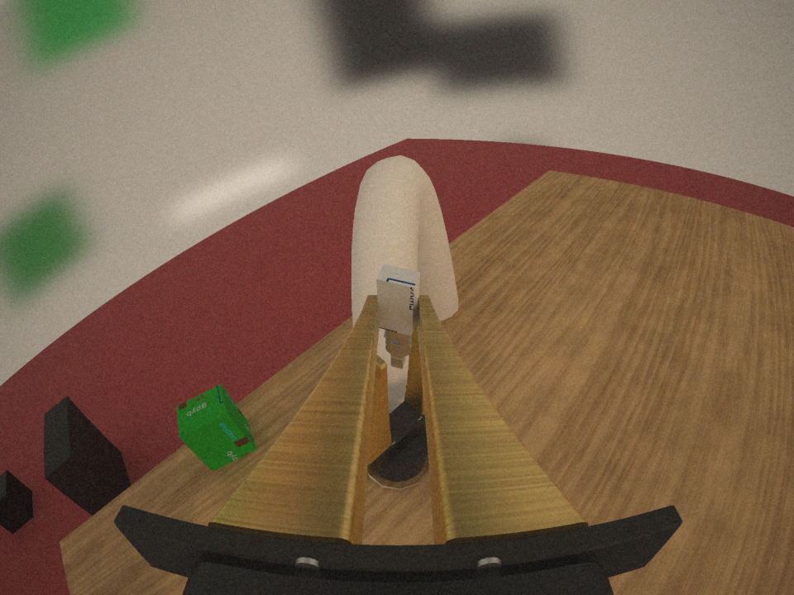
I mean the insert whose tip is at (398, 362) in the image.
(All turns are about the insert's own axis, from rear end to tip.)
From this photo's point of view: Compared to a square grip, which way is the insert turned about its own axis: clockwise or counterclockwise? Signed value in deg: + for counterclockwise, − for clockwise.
-17
